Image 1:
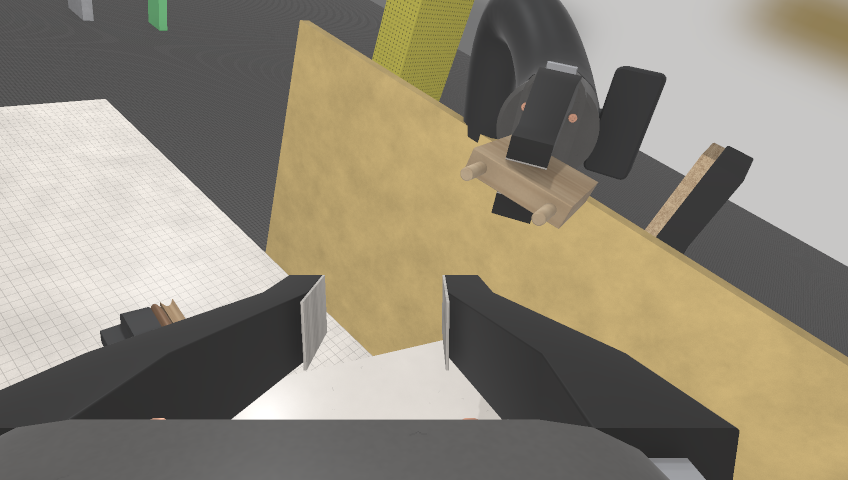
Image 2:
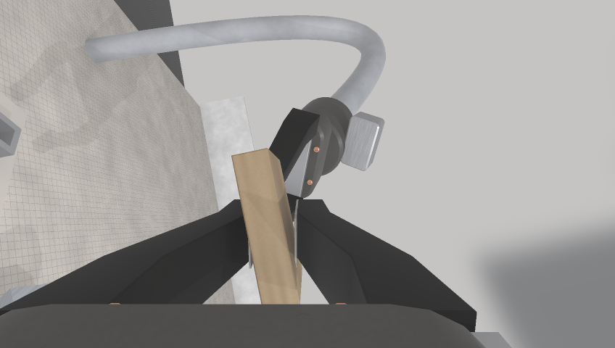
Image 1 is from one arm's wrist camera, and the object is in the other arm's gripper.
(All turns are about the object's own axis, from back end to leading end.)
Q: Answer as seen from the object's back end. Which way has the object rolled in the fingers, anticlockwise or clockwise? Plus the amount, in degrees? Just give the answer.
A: anticlockwise, 12°
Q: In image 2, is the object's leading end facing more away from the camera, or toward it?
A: away
